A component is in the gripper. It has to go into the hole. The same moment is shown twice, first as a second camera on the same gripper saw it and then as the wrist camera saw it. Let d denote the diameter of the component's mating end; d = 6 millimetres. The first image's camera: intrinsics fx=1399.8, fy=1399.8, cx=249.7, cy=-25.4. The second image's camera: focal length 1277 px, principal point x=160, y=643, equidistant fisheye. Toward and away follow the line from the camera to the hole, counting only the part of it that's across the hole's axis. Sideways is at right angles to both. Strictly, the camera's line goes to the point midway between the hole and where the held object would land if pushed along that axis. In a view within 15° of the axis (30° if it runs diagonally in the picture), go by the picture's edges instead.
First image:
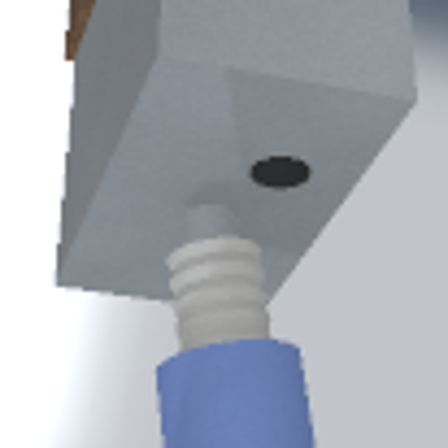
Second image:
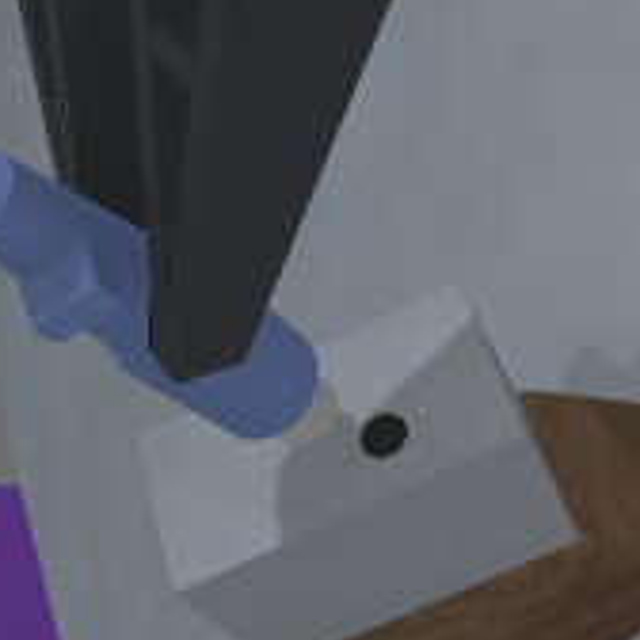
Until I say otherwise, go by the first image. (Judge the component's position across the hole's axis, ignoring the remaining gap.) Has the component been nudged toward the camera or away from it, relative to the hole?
Away from it

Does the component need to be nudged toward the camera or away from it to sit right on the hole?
Toward it

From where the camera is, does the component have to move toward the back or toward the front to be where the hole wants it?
front

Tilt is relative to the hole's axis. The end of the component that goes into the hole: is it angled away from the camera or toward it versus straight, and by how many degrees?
Toward the camera, 7°

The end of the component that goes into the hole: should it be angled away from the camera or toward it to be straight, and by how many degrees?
Away from the camera, 7°

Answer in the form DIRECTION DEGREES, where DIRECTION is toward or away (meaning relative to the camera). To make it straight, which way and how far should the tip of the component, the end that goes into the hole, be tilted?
away 7

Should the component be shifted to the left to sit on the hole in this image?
No

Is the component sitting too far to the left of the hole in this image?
Yes

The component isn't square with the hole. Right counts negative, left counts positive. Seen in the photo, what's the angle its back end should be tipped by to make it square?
8°

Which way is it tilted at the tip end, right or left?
left

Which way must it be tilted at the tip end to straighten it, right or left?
right
